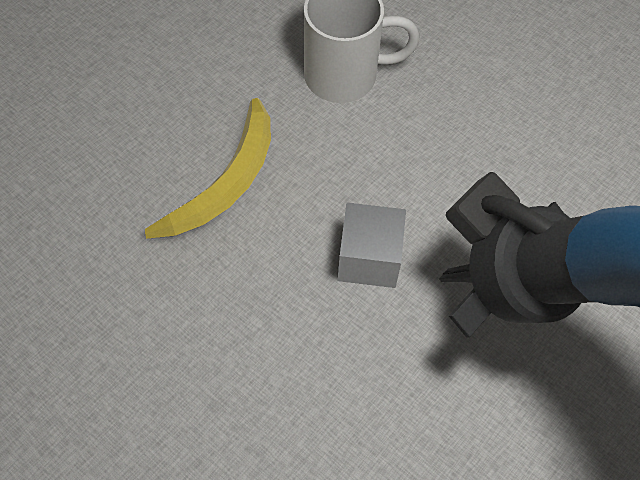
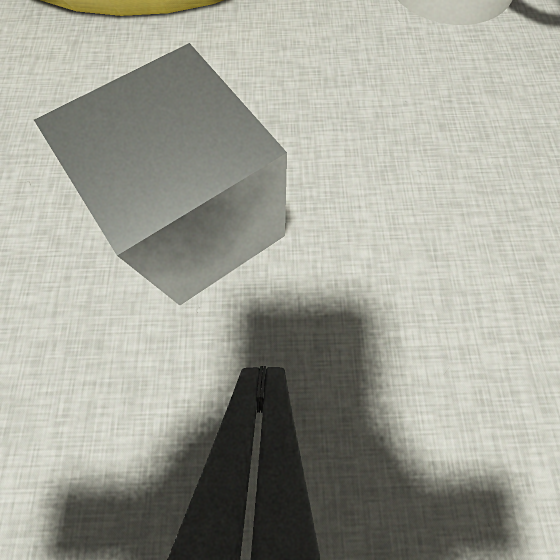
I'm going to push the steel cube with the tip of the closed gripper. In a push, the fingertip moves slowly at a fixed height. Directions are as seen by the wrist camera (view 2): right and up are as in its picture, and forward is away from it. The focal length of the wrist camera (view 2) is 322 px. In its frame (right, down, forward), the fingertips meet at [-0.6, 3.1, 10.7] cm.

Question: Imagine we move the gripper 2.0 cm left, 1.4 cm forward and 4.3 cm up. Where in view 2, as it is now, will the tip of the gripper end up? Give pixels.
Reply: [212, 247]

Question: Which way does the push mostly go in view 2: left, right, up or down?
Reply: up

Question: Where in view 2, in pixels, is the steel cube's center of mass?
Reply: [184, 189]

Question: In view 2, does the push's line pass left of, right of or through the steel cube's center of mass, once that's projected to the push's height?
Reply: Through it

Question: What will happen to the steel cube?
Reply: It slides along with almost no turn.
